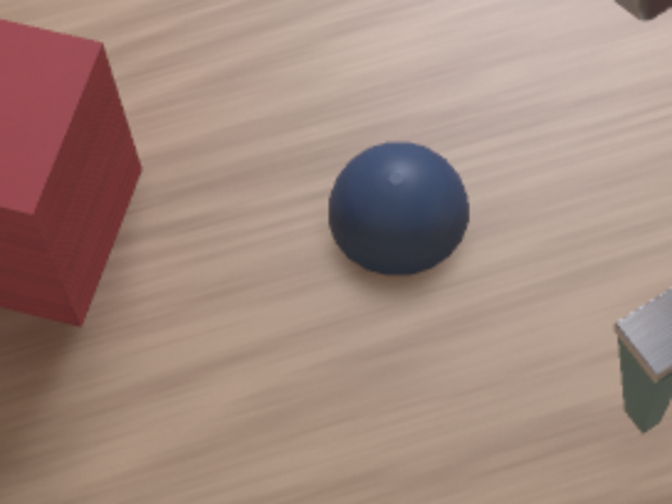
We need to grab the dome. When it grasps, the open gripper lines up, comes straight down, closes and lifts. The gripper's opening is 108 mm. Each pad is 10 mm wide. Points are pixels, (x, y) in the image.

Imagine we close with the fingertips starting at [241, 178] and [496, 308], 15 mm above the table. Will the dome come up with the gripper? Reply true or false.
false
